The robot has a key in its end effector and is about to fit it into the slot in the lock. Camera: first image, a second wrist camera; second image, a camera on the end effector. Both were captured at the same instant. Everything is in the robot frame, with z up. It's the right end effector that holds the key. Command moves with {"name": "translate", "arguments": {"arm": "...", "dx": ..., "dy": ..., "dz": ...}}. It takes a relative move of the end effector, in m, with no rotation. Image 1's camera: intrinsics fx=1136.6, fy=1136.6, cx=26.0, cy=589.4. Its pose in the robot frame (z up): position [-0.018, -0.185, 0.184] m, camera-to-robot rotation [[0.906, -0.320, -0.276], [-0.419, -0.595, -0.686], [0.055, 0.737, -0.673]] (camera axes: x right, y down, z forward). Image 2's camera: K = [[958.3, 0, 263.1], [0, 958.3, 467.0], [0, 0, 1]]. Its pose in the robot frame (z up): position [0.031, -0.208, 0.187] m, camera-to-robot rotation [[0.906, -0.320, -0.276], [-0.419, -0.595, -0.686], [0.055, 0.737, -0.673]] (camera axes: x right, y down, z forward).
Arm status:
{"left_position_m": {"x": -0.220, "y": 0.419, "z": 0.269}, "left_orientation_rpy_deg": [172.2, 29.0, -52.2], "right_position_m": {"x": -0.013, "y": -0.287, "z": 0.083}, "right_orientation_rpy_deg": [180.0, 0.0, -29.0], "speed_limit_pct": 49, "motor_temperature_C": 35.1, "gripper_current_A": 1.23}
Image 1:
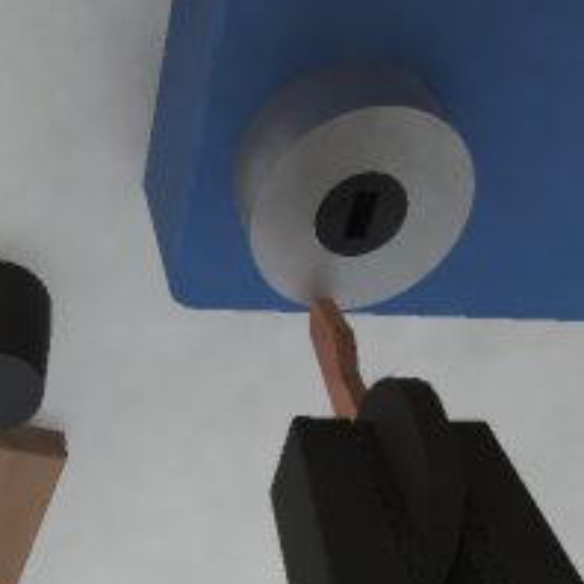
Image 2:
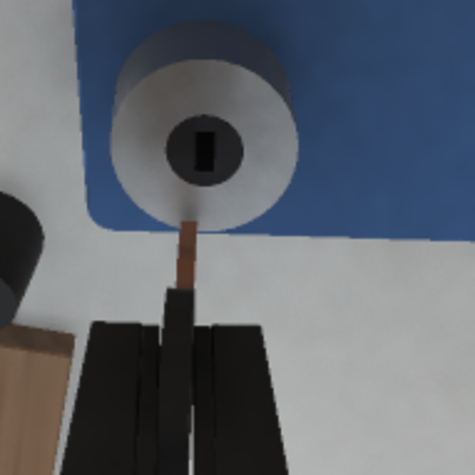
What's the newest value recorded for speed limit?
49%
